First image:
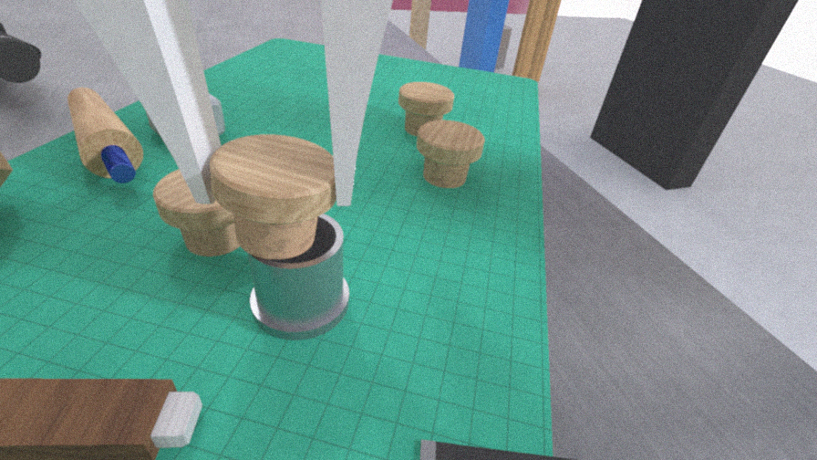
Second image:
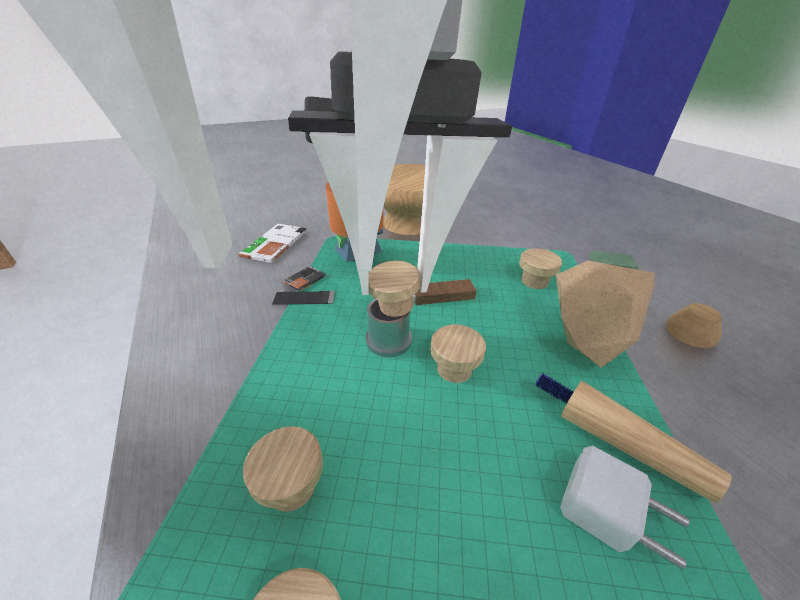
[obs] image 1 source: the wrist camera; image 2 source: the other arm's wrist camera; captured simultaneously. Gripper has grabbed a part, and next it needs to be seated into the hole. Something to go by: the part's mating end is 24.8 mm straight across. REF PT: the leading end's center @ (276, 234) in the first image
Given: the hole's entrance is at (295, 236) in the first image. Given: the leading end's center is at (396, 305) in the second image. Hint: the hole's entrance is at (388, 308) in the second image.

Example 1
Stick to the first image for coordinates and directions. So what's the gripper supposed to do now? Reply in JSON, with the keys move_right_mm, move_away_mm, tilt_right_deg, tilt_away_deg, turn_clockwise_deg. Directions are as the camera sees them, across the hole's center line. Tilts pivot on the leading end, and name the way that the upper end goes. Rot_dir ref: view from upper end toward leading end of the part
{"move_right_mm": 5.8, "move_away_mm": 0.0, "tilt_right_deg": -6, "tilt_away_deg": 0, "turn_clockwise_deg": 0}
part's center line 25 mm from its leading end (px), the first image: (277, 164)
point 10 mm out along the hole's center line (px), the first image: (293, 210)
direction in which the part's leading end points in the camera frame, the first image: [-0.20, 0.79, 0.58]
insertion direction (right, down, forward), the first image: [-0.09, 0.79, 0.61]
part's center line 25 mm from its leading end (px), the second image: (392, 276)
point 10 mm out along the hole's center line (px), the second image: (388, 297)
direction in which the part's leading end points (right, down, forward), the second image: [0.09, 0.78, 0.62]
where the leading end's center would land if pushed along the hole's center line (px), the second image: (396, 306)
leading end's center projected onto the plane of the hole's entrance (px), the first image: (276, 238)
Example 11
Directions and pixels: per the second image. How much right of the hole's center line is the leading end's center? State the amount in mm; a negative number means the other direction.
5.4
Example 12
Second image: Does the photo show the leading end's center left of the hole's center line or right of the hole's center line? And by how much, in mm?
right, 5.4 mm
